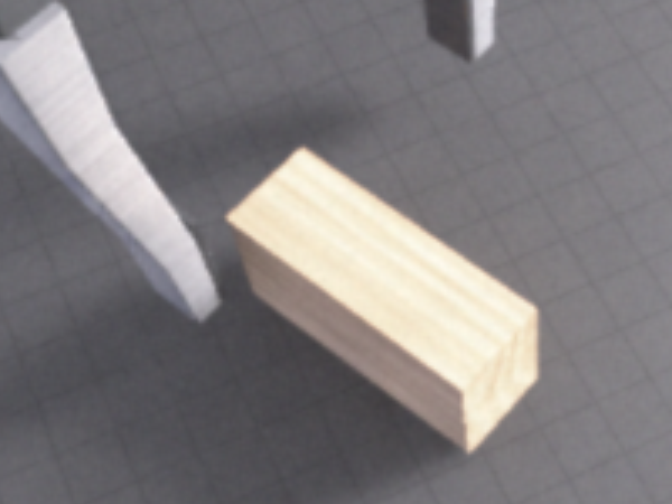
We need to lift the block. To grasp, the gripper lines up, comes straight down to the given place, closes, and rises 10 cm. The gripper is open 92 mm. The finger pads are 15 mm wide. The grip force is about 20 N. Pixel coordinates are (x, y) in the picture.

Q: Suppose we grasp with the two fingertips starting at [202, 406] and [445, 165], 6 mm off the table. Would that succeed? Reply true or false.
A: true
